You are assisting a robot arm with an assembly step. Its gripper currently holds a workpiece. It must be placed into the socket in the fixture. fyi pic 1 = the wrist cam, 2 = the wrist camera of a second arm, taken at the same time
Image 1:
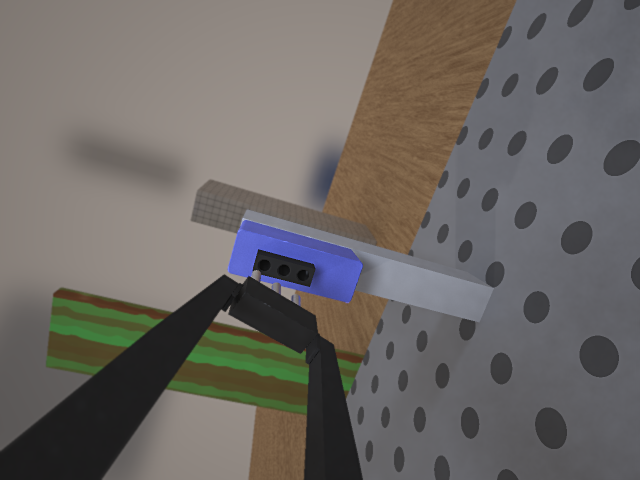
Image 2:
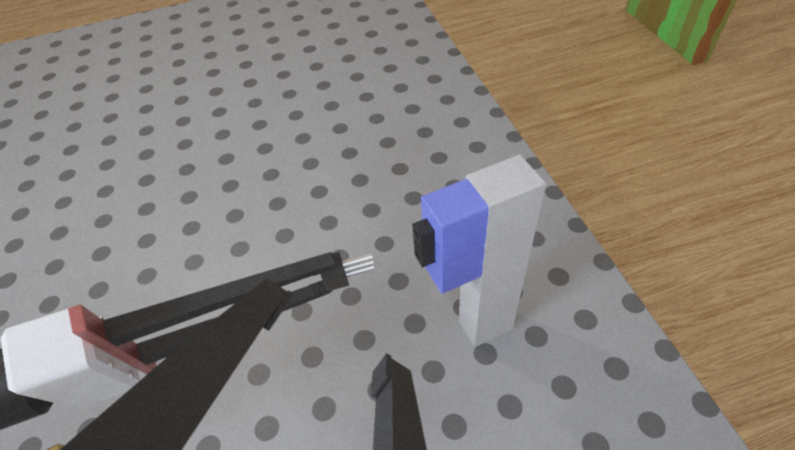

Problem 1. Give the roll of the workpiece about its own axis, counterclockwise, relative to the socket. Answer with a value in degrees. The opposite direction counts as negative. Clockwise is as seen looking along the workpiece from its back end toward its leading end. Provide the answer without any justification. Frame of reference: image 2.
-19
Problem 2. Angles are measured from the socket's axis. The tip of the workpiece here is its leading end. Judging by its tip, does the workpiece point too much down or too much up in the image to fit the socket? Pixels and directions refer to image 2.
down
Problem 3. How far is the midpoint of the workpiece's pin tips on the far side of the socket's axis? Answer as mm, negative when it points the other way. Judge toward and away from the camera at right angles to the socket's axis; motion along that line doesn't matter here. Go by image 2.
-4.8
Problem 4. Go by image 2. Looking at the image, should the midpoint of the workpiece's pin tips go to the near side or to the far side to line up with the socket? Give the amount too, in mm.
Far side, 4.8 mm
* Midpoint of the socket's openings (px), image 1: (284, 270)
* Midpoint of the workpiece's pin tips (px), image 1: (276, 286)
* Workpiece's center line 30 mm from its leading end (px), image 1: (274, 320)
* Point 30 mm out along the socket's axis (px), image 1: (285, 288)
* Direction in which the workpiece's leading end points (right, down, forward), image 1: [-0.08, -0.37, 0.92]
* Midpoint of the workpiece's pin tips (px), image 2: (372, 261)
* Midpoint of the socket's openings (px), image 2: (417, 246)
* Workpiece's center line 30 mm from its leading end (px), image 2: (327, 274)
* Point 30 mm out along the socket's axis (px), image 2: (376, 263)
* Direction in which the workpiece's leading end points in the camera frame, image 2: [0.96, -0.26, 0.10]
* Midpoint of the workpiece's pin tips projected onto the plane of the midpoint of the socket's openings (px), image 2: (417, 242)
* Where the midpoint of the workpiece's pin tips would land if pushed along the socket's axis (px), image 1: (276, 267)
